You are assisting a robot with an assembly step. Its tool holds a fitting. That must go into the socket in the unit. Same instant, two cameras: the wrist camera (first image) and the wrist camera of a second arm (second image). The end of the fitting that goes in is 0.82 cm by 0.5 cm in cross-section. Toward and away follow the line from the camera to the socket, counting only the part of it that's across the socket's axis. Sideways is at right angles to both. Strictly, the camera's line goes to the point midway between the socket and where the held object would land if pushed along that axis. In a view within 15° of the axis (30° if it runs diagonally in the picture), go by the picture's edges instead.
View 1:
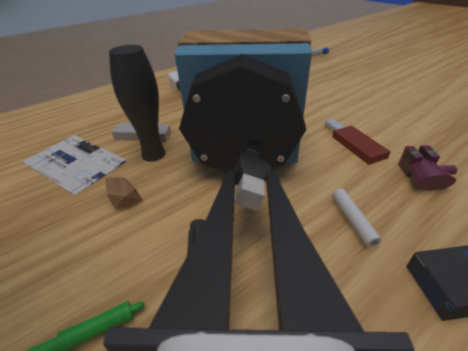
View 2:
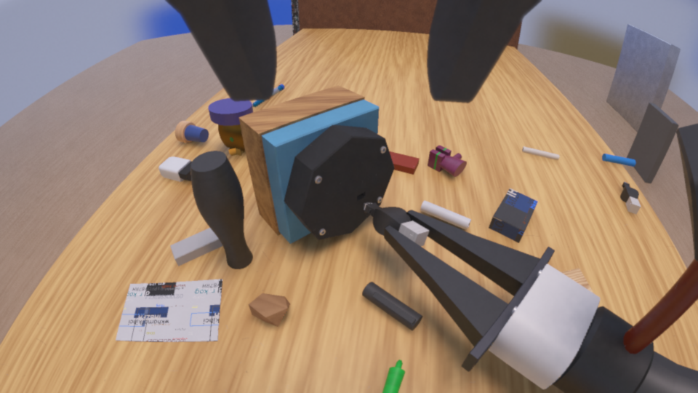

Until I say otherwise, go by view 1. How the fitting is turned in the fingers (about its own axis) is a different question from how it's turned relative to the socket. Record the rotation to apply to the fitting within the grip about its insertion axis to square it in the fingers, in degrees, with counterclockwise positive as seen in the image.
+21.4°

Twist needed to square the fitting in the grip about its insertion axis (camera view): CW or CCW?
CCW

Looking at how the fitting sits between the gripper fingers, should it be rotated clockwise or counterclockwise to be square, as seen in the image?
Counterclockwise

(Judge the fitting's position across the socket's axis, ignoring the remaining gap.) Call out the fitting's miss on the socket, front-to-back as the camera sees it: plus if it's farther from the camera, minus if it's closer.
+2 mm

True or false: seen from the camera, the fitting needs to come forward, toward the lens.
True

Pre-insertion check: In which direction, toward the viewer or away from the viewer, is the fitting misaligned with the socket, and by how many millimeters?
Away from the viewer, 2 mm

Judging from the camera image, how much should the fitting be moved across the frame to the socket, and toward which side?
2 mm toward the right

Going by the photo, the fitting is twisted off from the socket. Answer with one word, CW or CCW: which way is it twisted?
CW

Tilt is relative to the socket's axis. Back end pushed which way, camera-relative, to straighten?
Away from the camera.

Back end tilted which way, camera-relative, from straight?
Toward the camera.
